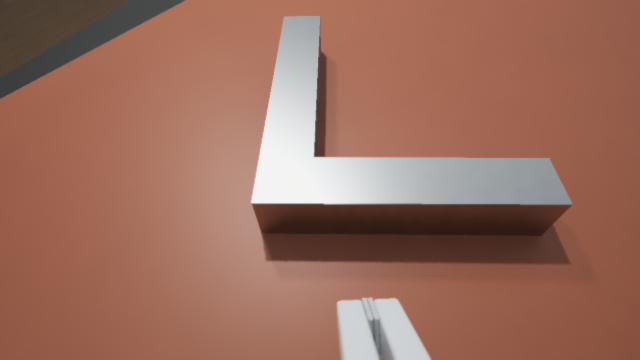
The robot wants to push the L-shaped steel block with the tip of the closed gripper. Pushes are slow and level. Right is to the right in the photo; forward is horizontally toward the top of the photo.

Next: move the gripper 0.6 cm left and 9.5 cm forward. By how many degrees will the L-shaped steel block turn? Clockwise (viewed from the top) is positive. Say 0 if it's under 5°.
0

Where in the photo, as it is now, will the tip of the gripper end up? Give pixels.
(338, 119)

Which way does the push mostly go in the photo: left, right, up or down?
up

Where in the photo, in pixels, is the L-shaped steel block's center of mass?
(342, 137)

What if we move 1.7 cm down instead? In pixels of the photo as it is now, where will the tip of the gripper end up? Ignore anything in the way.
(363, 327)

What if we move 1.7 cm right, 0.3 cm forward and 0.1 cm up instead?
(416, 304)
